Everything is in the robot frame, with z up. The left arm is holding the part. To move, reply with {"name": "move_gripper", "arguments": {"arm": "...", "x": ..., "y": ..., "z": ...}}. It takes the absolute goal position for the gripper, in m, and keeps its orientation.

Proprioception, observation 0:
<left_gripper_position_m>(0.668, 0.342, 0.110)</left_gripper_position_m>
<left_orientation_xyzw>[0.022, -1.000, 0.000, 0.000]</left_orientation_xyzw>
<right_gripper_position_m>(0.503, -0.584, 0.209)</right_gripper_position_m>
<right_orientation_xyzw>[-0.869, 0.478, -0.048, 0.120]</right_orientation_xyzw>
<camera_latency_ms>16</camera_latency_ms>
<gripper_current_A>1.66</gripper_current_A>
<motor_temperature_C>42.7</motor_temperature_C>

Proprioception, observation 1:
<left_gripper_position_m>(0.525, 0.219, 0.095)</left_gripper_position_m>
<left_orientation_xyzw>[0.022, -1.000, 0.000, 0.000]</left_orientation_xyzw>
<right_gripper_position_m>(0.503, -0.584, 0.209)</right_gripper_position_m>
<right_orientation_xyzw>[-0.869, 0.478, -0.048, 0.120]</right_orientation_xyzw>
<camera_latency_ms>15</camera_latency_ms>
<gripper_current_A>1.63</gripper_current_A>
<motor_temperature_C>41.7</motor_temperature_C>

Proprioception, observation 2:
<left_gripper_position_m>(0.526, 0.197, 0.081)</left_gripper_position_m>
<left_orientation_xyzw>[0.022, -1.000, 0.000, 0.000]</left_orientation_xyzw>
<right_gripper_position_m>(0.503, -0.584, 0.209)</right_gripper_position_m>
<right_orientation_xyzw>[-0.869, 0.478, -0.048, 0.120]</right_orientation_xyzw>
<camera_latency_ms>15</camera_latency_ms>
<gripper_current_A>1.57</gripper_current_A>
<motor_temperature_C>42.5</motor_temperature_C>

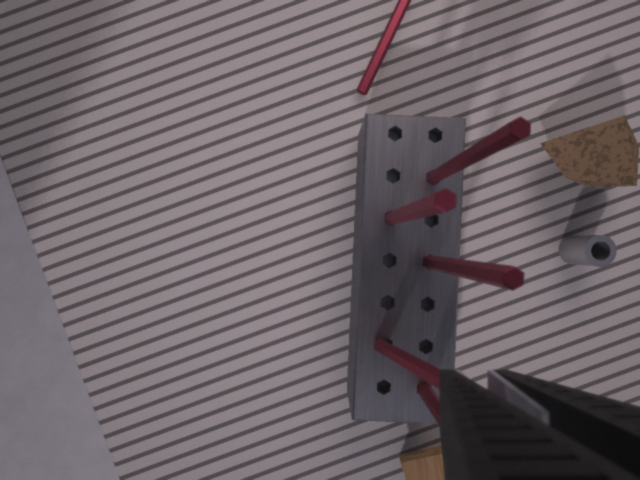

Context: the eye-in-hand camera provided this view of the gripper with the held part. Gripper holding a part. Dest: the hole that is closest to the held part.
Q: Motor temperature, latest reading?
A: 42.5 C
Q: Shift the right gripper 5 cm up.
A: {"name": "move_gripper", "arguments": {"arm": "right", "x": 0.503, "y": -0.584, "z": 0.259}}
